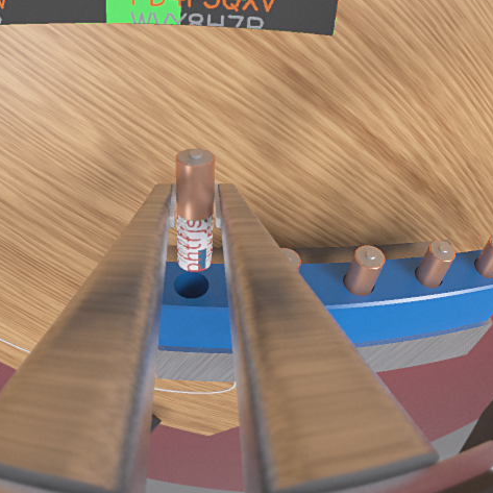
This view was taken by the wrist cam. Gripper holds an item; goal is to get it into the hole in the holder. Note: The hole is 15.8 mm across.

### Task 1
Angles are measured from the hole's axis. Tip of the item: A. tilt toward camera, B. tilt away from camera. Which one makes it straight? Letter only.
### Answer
B

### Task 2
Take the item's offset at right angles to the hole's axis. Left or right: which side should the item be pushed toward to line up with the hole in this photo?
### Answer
left

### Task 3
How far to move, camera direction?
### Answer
1.9 mm toward the camera.

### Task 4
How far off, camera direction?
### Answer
1.9 mm too far from the camera.
